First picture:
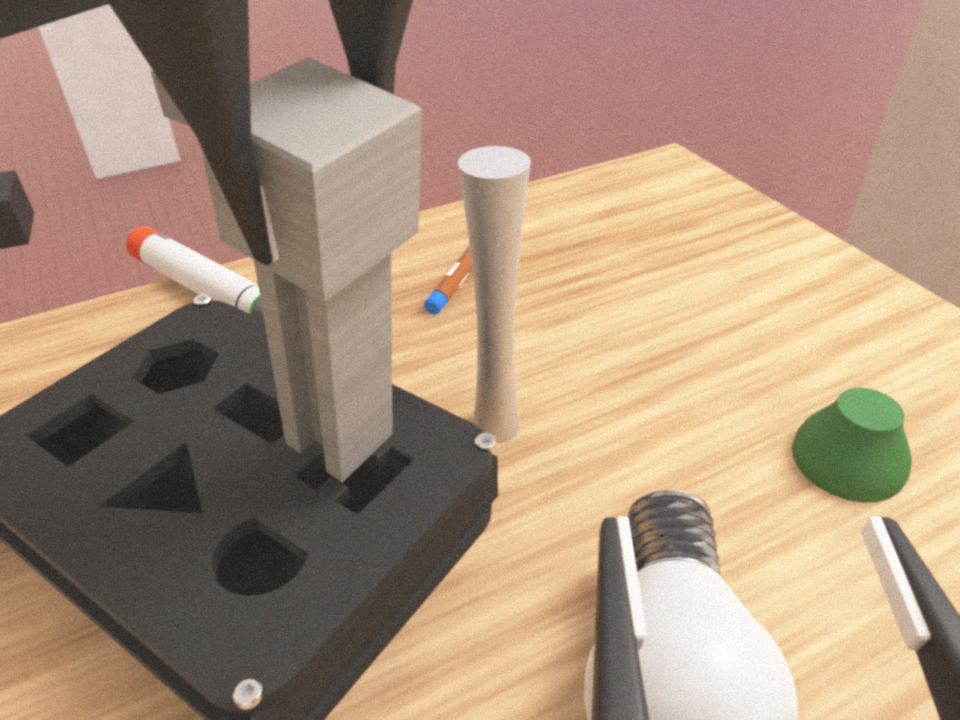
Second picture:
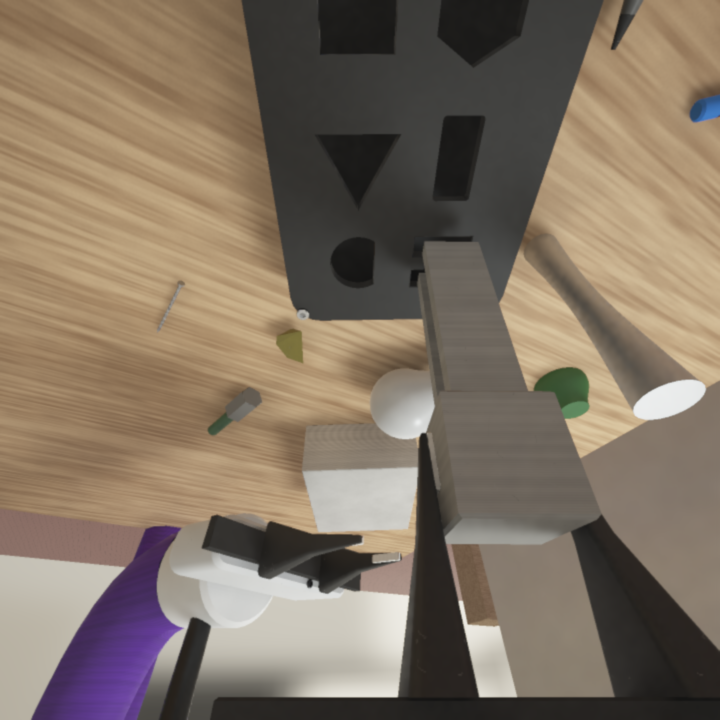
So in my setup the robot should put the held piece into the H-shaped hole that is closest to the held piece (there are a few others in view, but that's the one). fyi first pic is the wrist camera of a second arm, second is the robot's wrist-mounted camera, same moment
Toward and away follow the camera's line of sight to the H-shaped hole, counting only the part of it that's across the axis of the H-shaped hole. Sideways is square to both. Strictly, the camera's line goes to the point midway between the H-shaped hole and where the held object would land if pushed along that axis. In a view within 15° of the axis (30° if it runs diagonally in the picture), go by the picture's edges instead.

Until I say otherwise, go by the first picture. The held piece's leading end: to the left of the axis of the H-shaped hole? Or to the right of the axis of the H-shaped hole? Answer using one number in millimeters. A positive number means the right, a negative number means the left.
-2.8
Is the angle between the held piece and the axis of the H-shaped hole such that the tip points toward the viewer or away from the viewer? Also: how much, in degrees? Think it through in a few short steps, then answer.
Tip at (339, 438)
50 mm back along its center line: (329, 324)
If it were straight, that would be at (313, 310)
The difference has a component of 14.8 px toward the viewer
At about 2.19 px/mm, that's 14.8 / 2.19 = 6.8 mm
Its tail end leans asin(6.8 / 50) = 8° that way, so its tip points away from the viewer
Answer: Away, 8°
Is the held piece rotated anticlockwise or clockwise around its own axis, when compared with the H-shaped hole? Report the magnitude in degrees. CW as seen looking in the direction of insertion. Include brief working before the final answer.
Across its tip, its midline runs from (313, 462) to (364, 415)
Matched to the H-shaped hole, that would run from (313, 462) to (364, 415)
So it's rolled about 0°
Answer: 0°
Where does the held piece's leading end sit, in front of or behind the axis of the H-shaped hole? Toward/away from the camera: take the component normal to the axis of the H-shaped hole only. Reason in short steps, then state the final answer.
The first picture: tip at (339, 438), H-shaped hole at (354, 467)
The second picture: tip at (446, 264), H-shaped hole at (439, 263)
Let g be the gap along the axis, d the offset away from the first picture's camera, and s the offset to the right in the first picture
s ≈ -2.8 mm
In the first picture it looks 9.8 mm out along the axis: 0.68 g + 0.73 d + 0.01 s = 9.8
In the second picture it looks 1.6 mm out along the axis: 0.53 g - 0.35 d + 0.78 s = 1.6
Solving: g = 9.9 mm, d = 4.2 mm
Answer: Behind
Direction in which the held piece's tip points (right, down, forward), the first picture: [-0.08, 0.68, 0.73]
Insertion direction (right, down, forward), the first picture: [0.02, 0.76, 0.65]
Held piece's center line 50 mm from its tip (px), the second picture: (465, 348)
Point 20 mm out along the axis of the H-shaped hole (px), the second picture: (447, 285)
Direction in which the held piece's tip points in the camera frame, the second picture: [0.01, -0.80, 0.61]
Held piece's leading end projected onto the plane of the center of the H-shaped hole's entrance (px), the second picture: (441, 253)
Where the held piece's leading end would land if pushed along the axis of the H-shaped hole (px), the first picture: (343, 459)
